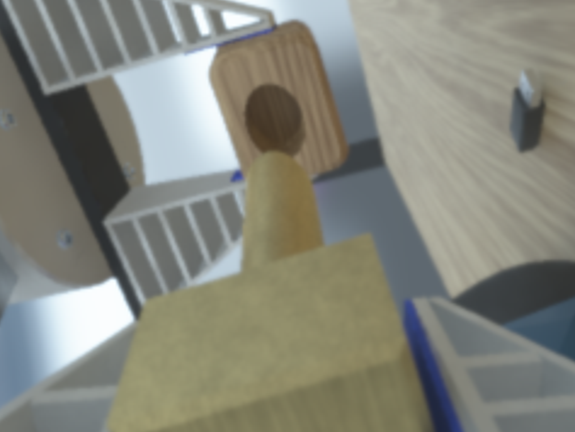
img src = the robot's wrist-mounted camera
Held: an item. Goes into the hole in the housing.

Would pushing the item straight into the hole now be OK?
Yes. It's lined up and straight, so push it straight in.
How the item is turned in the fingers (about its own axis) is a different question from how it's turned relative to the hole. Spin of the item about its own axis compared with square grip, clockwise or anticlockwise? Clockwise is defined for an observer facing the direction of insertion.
anticlockwise
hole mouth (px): (275, 123)
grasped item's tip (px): (281, 197)
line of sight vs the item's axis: 23°
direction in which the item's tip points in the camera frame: [-0.08, -0.34, 0.94]
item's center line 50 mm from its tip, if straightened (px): (293, 385)
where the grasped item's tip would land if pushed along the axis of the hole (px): (276, 122)
